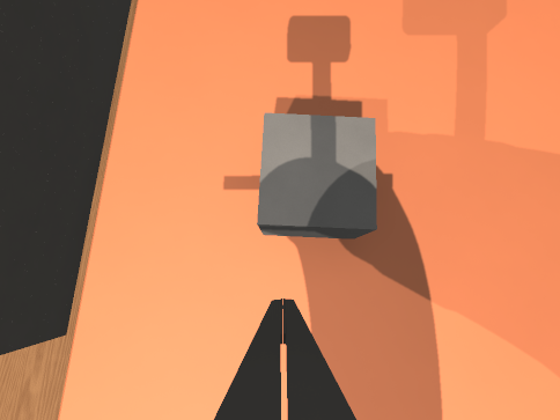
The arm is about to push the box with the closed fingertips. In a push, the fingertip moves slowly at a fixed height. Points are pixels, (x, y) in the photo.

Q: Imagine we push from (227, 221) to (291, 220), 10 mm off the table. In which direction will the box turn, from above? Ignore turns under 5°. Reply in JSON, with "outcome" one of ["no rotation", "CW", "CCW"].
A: {"outcome": "CCW"}
